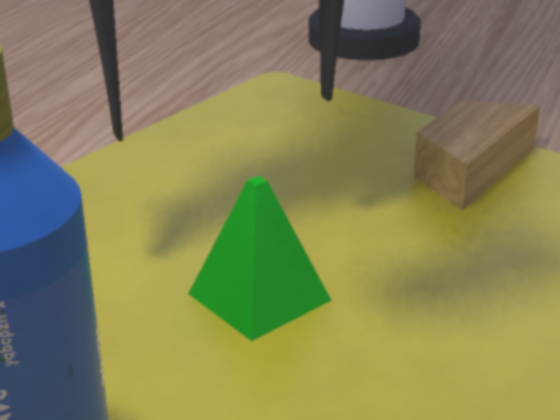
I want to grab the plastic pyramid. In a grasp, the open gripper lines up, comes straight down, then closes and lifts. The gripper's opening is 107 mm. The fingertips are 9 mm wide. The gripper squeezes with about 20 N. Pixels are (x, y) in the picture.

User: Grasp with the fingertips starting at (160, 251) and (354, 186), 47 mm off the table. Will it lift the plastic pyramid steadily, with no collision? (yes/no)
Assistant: yes
